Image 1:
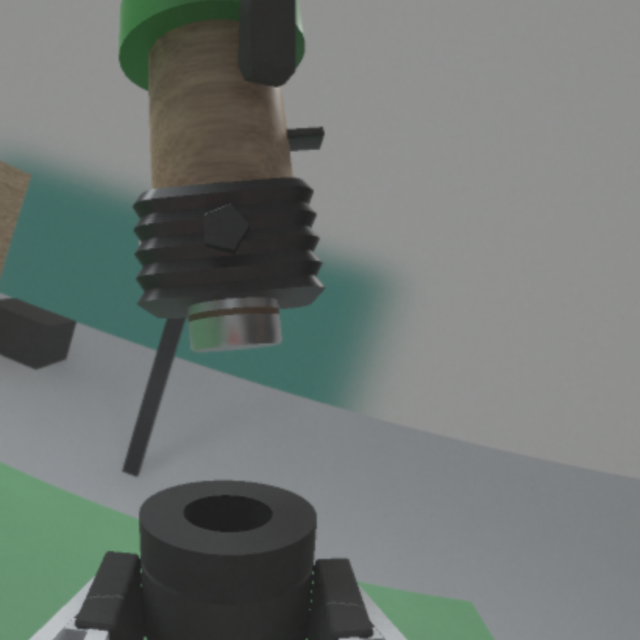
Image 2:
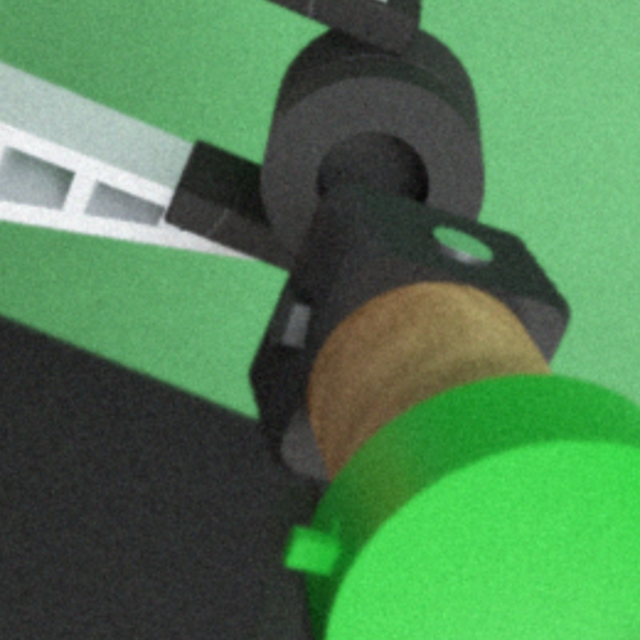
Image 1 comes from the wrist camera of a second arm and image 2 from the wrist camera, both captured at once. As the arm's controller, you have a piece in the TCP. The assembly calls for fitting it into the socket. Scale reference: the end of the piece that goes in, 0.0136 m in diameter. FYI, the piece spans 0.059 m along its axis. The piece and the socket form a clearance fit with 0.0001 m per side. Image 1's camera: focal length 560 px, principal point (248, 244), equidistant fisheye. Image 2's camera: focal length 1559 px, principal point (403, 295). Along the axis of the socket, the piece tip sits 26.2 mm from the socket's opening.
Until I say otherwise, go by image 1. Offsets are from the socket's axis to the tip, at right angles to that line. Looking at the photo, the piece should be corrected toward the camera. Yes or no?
Yes
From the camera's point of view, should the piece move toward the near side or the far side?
Toward the near side.
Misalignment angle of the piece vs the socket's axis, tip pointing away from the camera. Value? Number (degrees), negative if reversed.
-11
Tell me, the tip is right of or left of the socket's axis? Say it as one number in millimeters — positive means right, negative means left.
1
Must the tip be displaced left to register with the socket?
Yes
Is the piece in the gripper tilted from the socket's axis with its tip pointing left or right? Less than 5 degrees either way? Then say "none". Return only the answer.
Right
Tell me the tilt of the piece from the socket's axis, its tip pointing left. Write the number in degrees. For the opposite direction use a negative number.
-6
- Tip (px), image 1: (236, 347)
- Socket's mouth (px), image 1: (228, 512)
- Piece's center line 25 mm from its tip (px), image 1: (222, 187)
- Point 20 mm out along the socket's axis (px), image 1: (230, 390)
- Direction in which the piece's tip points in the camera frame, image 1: [0.09, 0.97, -0.23]
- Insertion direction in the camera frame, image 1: [-0.02, 1.00, -0.04]
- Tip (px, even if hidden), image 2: (376, 291)
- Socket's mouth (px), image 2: (373, 184)
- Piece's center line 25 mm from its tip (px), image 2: (431, 404)
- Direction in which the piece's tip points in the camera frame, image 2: [-0.22, -0.43, 0.88]
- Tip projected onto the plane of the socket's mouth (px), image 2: (380, 193)
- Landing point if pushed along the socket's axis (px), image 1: (233, 509)
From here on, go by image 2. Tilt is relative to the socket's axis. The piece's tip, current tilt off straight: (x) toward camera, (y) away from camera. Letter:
y
